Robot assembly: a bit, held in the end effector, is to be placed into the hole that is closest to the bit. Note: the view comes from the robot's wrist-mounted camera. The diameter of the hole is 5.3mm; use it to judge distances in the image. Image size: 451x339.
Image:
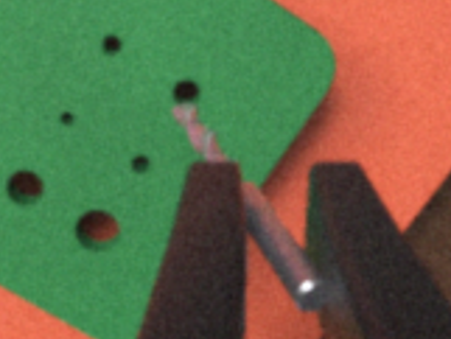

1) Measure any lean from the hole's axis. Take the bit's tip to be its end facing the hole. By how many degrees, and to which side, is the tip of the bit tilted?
15° to the left
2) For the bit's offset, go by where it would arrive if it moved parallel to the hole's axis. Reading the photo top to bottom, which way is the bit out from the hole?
Toward the top
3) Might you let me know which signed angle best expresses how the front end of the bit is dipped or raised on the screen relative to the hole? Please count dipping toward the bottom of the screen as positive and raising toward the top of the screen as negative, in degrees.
-9°
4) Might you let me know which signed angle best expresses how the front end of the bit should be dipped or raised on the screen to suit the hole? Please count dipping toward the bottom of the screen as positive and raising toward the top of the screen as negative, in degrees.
+9°
